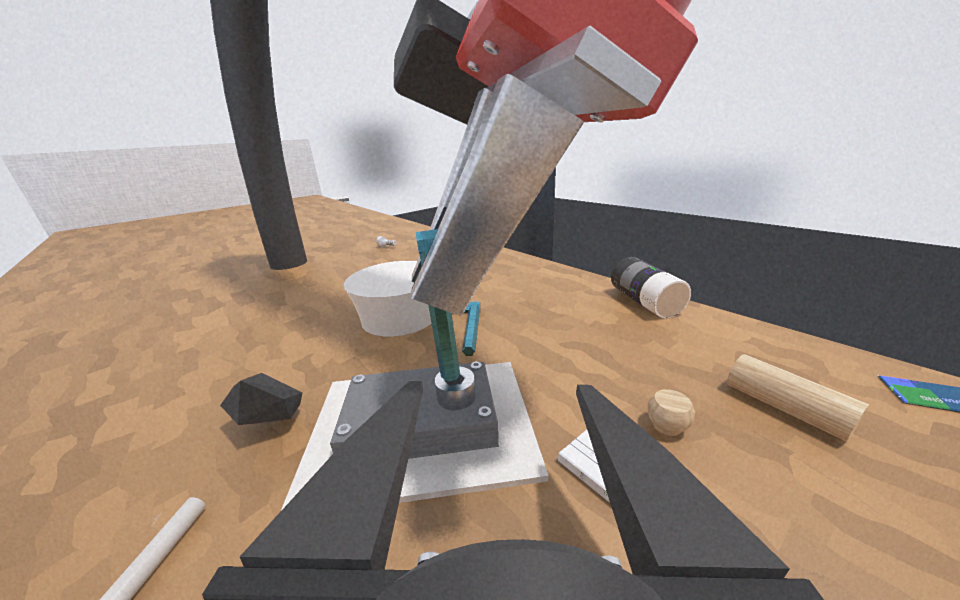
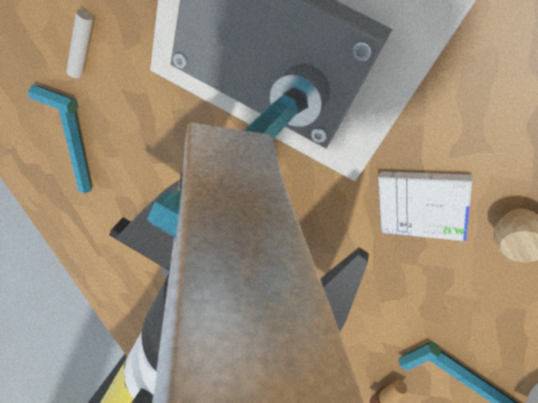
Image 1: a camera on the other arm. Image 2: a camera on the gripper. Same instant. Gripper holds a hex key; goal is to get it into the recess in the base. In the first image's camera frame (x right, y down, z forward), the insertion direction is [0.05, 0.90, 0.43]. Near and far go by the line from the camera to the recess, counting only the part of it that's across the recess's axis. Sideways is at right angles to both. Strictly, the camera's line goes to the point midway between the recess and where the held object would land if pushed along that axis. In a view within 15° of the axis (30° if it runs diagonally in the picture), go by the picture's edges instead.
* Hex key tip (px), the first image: (450, 376)
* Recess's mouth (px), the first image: (454, 378)
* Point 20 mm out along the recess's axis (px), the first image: (451, 344)
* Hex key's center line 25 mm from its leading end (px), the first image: (443, 333)
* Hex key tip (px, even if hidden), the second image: (286, 106)
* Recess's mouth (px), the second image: (294, 101)
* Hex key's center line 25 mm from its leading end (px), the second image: (256, 137)
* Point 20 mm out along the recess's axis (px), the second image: (274, 126)
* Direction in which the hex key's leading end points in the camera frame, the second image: [0.42, -0.56, 0.71]
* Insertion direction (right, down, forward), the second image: [0.38, -0.59, 0.71]
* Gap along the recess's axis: 2.9 mm
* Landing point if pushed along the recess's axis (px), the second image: (289, 103)
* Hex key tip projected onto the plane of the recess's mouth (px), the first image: (451, 380)
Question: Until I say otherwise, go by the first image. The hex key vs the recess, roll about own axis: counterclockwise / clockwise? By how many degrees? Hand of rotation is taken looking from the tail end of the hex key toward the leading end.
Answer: 3 degrees counterclockwise
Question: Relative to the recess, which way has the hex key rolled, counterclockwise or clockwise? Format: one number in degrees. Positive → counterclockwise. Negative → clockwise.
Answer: +3
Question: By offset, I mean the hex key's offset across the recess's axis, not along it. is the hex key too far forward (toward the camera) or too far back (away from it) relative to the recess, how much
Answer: too far forward, 1.6 mm
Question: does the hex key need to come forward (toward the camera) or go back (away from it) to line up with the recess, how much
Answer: back, 1.6 mm
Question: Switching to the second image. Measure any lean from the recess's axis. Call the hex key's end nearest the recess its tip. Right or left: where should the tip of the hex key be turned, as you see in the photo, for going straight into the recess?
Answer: left
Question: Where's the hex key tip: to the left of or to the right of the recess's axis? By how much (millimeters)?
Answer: 1.2 mm left
